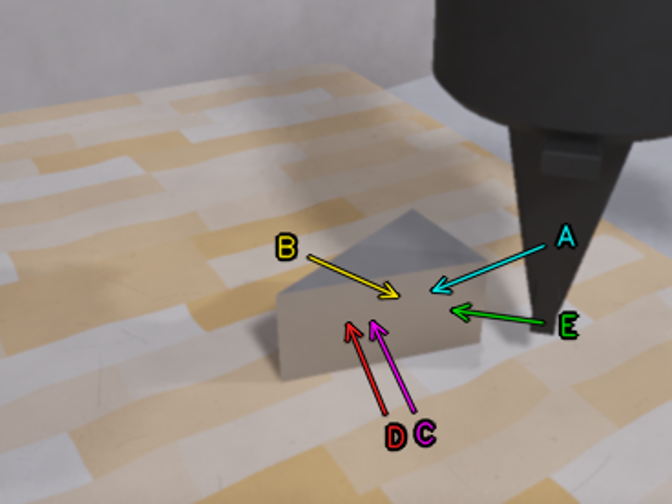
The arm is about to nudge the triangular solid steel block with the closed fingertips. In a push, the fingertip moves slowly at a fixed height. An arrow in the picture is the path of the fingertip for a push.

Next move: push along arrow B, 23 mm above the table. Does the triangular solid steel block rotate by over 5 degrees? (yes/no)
yes

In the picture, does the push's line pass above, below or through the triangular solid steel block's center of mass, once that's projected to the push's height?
Below it

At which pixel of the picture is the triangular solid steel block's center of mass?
(395, 294)

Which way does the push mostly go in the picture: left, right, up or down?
right
